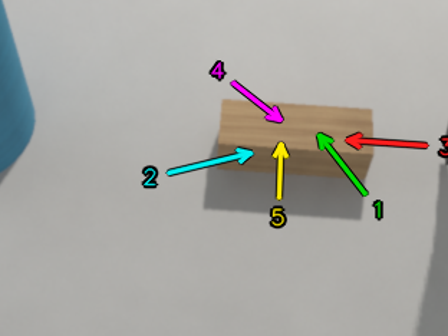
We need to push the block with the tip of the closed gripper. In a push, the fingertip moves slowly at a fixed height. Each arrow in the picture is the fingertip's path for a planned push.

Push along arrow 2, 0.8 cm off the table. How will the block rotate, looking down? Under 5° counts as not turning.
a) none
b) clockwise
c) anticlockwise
a
